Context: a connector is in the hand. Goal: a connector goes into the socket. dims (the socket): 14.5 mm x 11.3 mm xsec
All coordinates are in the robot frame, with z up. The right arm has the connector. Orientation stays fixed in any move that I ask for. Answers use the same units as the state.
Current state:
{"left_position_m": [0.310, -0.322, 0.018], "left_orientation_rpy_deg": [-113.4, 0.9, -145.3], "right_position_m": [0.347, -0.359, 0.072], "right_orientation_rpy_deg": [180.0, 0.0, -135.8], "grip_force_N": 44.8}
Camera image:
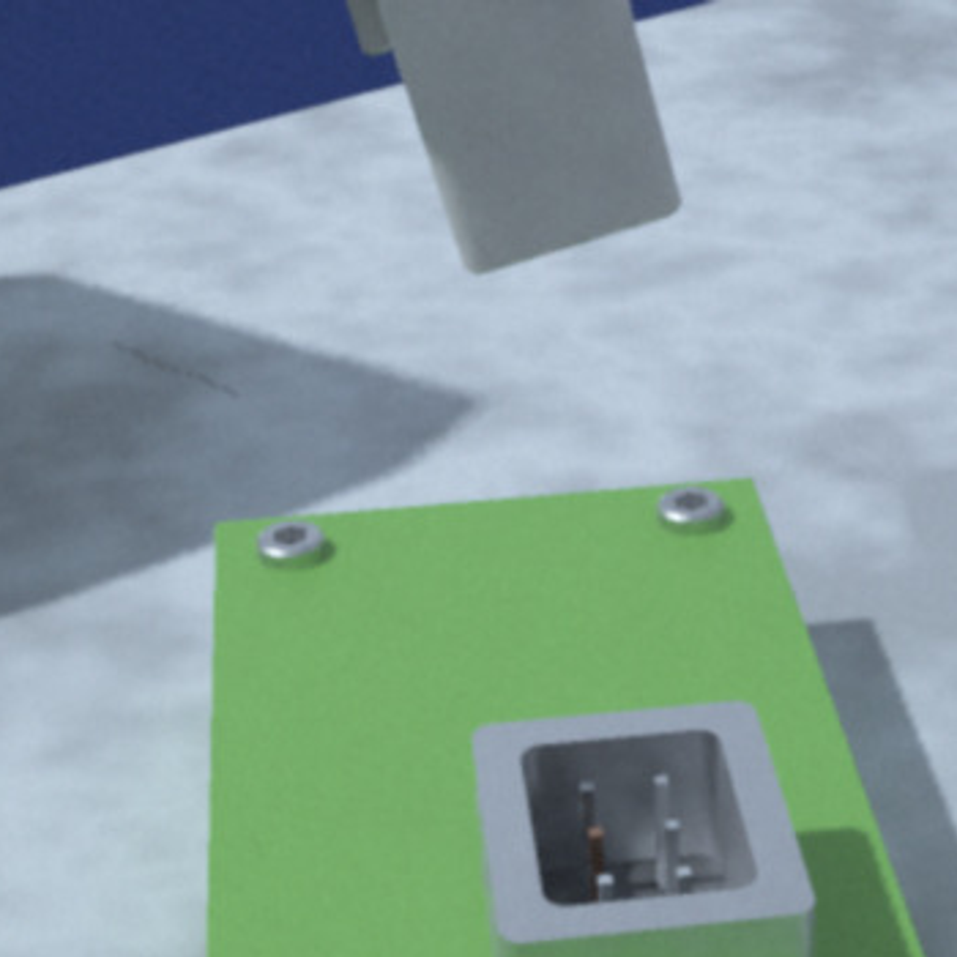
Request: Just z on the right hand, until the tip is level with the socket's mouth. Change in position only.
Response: [0.000, 0.000, -0.031]
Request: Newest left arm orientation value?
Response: [-113.4, 0.9, -145.3]
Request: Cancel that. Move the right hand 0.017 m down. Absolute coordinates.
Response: [0.347, -0.359, 0.055]
